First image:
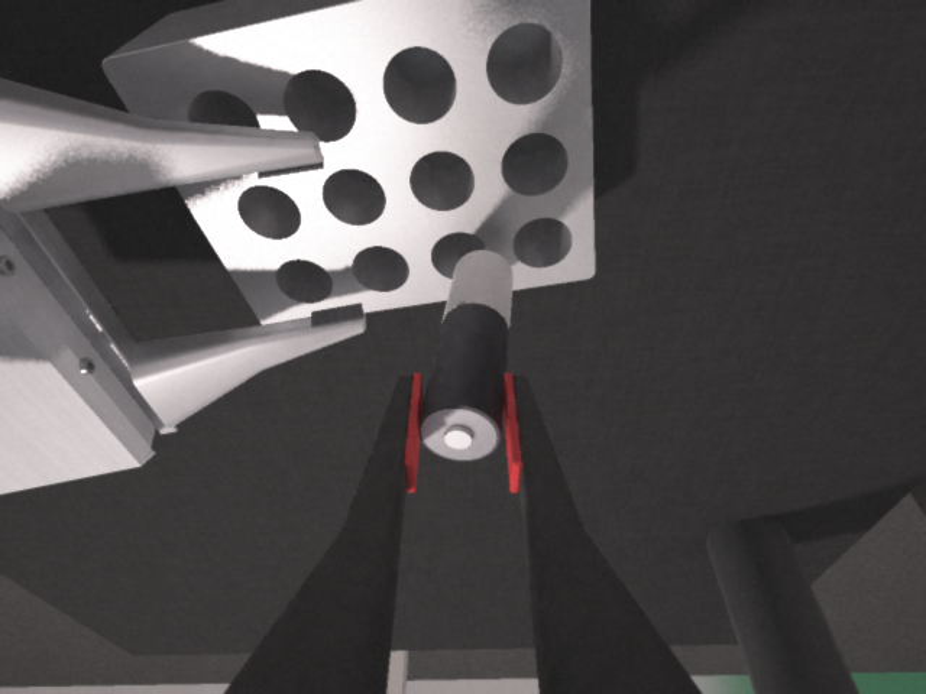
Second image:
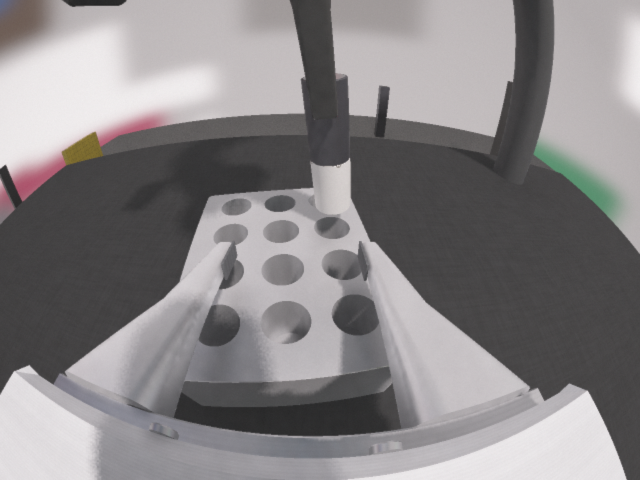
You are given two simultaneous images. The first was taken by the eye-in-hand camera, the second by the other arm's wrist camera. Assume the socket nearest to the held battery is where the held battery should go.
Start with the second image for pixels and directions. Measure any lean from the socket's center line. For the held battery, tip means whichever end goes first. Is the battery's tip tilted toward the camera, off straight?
No.

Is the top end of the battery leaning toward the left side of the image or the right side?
Left side

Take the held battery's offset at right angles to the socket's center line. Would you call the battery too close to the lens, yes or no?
No
